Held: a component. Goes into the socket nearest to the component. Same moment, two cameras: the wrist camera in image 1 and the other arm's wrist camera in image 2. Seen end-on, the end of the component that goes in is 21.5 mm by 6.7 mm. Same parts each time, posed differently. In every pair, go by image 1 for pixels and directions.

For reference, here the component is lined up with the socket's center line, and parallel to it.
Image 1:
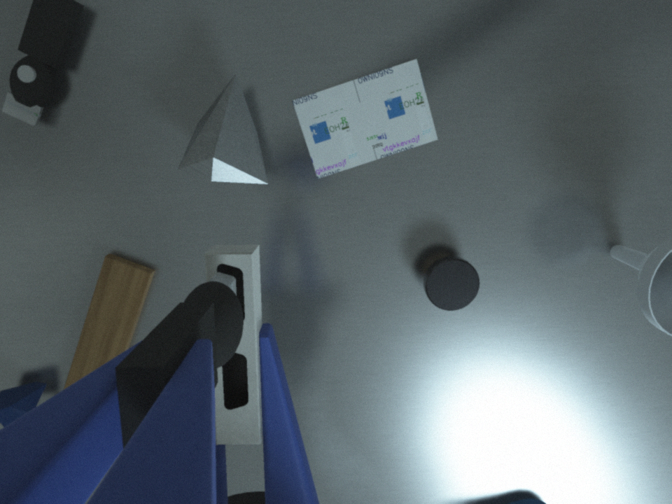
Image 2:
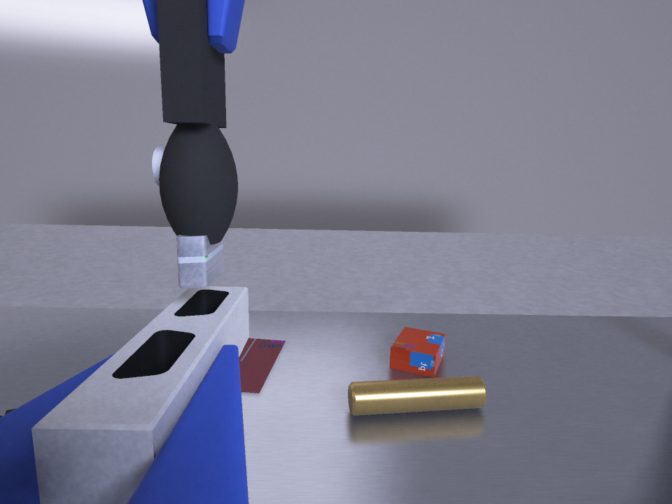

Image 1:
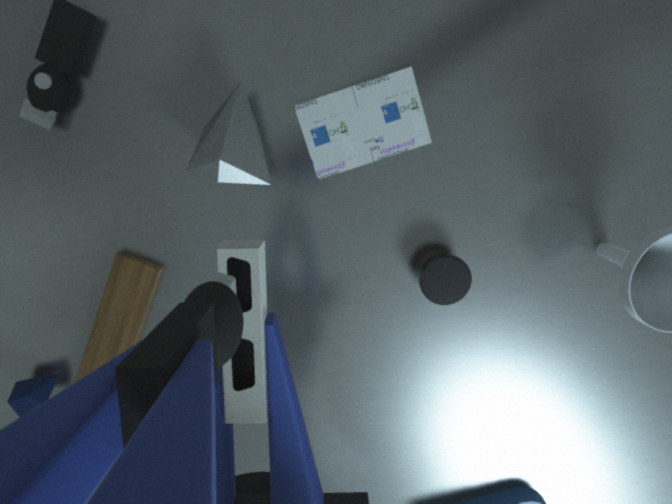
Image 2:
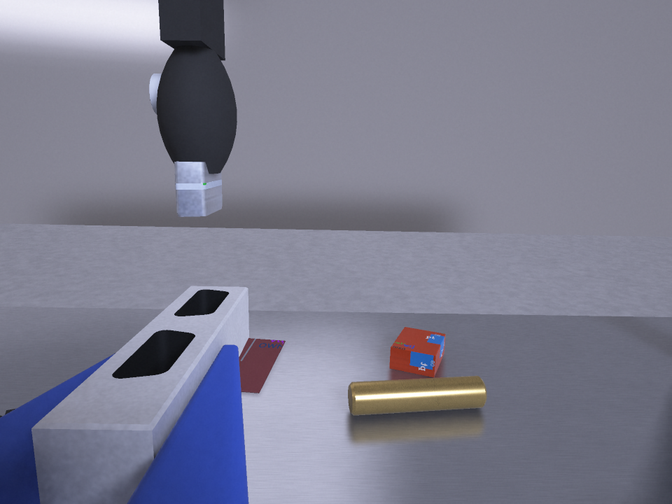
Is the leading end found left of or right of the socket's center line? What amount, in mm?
0.0 mm
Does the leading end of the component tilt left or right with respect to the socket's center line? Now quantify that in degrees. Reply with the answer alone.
0 degrees
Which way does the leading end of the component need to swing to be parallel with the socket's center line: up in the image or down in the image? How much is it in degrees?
0 degrees
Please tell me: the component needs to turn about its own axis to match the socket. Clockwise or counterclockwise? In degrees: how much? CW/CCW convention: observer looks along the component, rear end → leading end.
0 degrees
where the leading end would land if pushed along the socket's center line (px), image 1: (239, 283)
